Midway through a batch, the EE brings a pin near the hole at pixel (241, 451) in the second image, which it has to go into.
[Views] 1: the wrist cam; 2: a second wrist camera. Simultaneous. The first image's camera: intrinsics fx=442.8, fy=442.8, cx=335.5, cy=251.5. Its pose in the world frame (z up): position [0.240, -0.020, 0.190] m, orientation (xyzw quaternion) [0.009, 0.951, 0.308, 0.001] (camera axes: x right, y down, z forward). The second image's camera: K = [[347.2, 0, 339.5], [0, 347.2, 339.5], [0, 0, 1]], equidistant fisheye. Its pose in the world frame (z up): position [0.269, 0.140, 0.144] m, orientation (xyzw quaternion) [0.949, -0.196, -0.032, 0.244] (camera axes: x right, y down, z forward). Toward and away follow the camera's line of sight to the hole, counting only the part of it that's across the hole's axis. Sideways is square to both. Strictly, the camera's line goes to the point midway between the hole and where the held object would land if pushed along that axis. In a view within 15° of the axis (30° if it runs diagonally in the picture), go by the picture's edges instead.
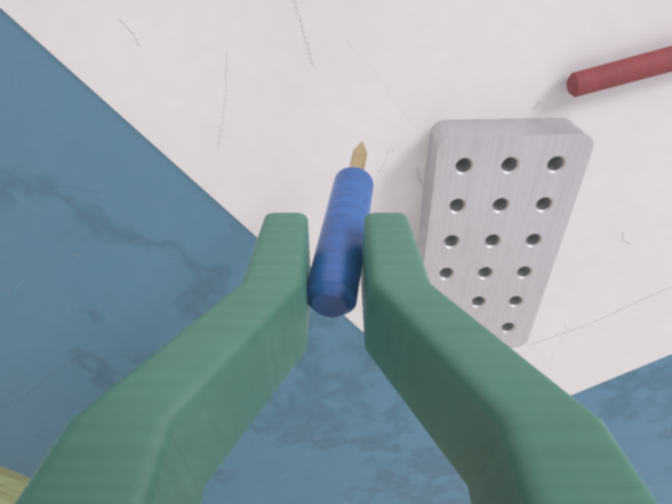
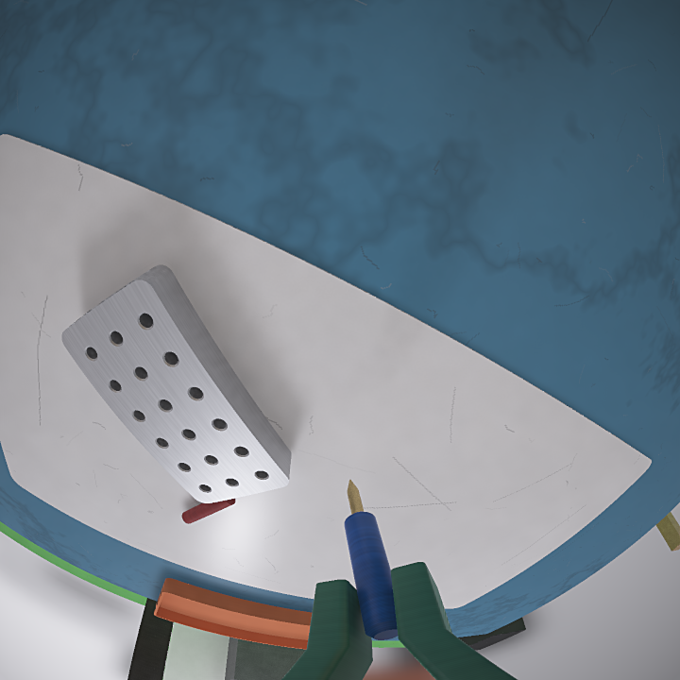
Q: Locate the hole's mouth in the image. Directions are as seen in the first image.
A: (457, 206)
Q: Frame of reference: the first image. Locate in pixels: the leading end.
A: (362, 142)
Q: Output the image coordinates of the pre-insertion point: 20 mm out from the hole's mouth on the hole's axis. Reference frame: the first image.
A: (471, 236)
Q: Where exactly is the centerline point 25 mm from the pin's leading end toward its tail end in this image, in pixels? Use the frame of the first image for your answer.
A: (353, 187)
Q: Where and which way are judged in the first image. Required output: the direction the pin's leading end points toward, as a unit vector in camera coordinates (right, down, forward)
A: [0.14, -0.68, 0.72]
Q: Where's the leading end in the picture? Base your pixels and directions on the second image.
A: (350, 480)
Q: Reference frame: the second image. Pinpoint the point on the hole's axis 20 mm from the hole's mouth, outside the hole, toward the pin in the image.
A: (232, 491)
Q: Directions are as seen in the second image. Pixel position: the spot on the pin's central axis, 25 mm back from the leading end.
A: (360, 525)
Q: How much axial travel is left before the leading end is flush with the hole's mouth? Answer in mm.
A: 5.2 mm
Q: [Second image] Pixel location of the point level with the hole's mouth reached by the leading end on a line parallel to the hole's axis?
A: (349, 470)
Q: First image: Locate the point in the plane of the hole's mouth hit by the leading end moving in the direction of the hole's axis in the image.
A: (361, 136)
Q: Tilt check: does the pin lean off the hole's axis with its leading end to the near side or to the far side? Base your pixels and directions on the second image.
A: Far side
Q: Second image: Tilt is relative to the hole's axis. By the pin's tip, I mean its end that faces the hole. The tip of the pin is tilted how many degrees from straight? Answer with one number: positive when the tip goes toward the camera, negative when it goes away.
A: -11°
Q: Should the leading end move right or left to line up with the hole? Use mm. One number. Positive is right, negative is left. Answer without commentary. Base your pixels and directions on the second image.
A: -44.2
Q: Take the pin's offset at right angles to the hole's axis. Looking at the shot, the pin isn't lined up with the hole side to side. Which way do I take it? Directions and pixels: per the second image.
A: Left
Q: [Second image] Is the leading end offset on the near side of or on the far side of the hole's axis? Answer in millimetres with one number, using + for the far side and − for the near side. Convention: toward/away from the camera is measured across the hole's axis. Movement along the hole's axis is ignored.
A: 5.4
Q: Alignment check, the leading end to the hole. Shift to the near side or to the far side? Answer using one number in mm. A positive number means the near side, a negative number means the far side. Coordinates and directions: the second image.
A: 5.4
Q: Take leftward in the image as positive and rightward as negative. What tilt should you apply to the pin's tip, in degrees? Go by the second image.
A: -4°
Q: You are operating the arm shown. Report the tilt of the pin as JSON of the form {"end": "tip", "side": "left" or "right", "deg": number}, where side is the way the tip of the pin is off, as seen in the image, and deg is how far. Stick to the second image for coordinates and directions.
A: {"end": "tip", "side": "left", "deg": 4}
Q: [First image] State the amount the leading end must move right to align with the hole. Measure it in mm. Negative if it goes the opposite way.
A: 23.6
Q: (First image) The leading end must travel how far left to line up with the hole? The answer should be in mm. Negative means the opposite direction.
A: -23.6
